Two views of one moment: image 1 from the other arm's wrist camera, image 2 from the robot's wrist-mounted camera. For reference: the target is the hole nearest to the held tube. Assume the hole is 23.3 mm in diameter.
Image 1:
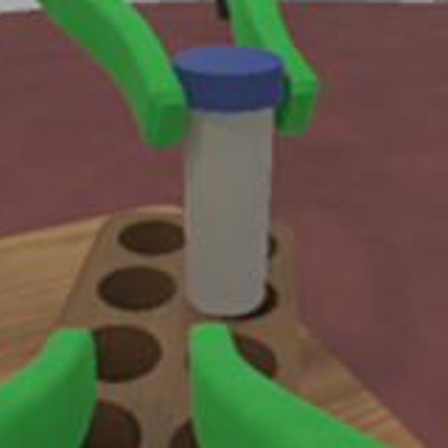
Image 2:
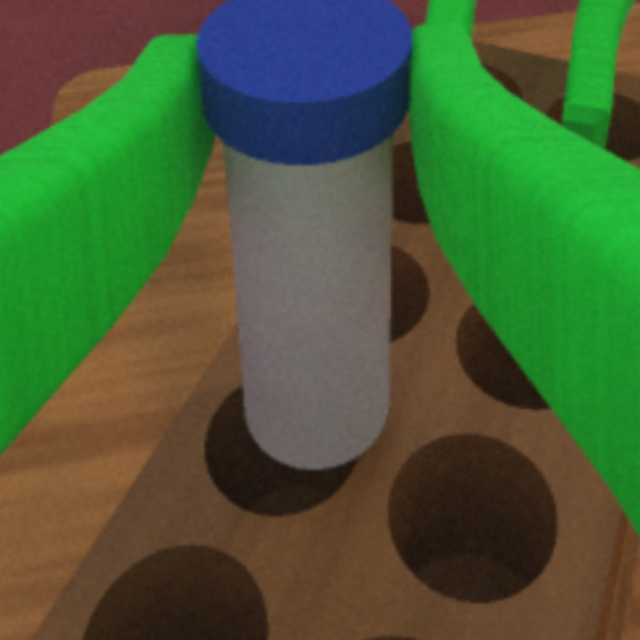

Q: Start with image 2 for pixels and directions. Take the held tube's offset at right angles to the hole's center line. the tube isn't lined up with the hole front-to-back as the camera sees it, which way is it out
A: back, away from the camera
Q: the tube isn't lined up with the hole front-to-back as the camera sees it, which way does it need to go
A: forward, toward the camera
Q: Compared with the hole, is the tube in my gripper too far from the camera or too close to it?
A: It's too far from the camera.
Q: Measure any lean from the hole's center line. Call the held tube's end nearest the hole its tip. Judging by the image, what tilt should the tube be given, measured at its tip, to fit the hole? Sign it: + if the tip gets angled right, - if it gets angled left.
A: 1.8°
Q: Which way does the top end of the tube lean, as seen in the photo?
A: Right
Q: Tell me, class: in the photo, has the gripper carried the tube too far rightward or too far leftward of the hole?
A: It has carried it too far rightward.
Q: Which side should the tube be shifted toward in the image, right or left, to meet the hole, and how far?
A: Left, 5 mm
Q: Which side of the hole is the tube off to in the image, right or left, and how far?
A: Right, 5 mm
